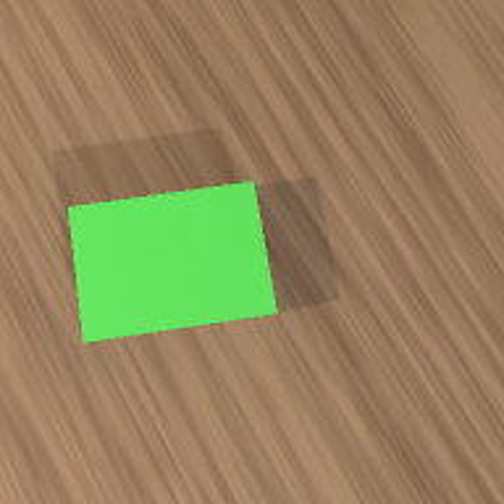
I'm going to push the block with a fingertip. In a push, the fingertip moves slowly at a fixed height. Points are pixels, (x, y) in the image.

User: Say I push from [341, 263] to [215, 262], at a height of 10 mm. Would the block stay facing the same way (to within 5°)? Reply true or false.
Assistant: true

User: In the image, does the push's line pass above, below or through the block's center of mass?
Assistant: Through it
